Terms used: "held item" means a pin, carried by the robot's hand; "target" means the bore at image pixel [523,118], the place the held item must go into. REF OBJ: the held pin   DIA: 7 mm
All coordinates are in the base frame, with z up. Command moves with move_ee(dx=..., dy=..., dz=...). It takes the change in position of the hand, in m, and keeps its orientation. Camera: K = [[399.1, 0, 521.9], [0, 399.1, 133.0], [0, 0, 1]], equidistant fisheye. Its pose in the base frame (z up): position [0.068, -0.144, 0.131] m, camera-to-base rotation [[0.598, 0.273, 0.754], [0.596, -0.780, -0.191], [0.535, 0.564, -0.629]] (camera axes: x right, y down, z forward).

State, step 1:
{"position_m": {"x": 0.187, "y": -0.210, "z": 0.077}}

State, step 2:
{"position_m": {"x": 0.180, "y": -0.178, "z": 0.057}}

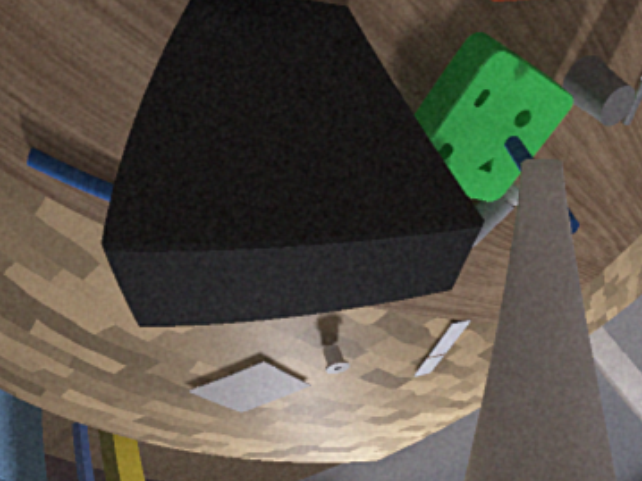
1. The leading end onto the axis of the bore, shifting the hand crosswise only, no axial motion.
move_ee(dx=0.009, dy=0.008, dz=0.000)
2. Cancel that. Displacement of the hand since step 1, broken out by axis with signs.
{"x": -0.007, "y": 0.032, "z": -0.020}
